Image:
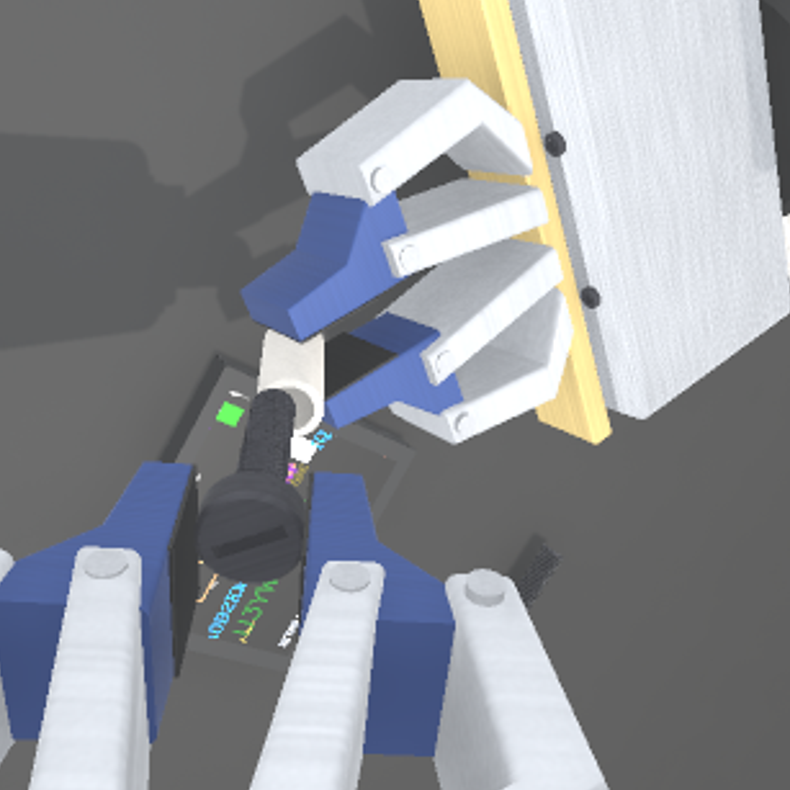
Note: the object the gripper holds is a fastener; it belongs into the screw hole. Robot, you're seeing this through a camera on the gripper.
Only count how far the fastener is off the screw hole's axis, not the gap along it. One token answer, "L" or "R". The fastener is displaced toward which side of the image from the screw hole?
L

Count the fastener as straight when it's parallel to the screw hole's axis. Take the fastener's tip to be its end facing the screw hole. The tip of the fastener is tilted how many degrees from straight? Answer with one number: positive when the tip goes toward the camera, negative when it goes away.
-4°

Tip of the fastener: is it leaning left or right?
Right.

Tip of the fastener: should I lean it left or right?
Left.

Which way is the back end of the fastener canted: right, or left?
It's canted left.
